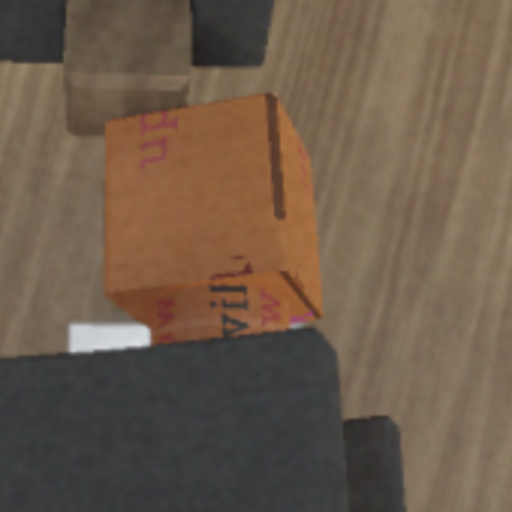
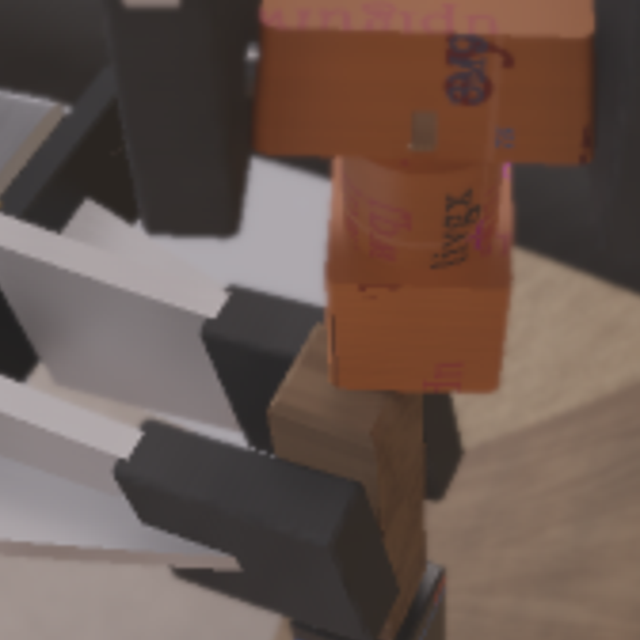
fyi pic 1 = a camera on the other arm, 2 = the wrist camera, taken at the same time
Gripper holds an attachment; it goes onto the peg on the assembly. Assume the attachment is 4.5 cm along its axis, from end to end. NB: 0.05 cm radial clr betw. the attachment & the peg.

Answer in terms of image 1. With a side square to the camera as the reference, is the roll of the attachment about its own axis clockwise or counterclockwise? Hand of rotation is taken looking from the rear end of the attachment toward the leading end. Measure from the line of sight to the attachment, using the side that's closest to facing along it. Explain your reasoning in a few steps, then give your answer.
Across its leading end, its midline runs from (131, 154) to (294, 127)
Square to the camera, that would run from (126, 145) to (296, 137)
So it's rolled about 15° counterclockwise
=> counterclockwise
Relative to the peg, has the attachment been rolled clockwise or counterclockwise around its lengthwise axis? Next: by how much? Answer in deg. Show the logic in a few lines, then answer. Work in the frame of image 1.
Across its leading end, its midline runs from (131, 154) to (294, 127)
Matched to the peg, that would run from (126, 141) to (295, 140)
So it's rolled about 21° counterclockwise
=> counterclockwise, 21°
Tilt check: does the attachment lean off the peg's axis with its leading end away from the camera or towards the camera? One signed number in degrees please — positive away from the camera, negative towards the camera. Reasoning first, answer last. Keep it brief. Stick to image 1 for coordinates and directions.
Leading end at (211, 141)
20 mm back along its center line: (219, 331)
If it were straight, that would be at (215, 329)
The difference has a component of 1.8 px away from the camera
At about 3.13 px/mm, that's 1.8 / 3.13 = 0.6 mm
Its rear end leans asin(0.6 / 20) = 2° that way, so its leading end points towards the camera
=> -2
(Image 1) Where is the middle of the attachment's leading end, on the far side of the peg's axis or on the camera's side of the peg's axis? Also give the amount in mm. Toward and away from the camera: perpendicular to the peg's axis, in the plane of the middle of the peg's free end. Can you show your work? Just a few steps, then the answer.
Image 1: leading end at (211, 141), peg at (126, 114)
Image 2: leading end at (416, 324), peg at (344, 378)
Let g be the gap along the axis, d the offset away from image 1's camera, and s the offset to the right in image 1
s ≈ 8.6 mm
In image 1 it looks 2.6 mm out along the axis: 0.88 g + 0.48 d - 0.02 s = 2.6
In image 2 it looks 8.1 mm across the axis (right is positive): 0.89 d + 0.45 s = 8.1
Solving: g = 0.6 mm, d = 4.8 mm
=> far side, 4.8 mm
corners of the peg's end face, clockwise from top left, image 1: (73, 87), (180, 90), (174, 139), (76, 136)
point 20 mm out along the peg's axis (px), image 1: (121, 307)
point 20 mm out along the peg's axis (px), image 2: (331, 259)
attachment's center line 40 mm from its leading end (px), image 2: (426, 40)
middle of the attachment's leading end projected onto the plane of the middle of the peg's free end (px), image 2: (416, 327)
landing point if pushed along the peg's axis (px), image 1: (211, 136)
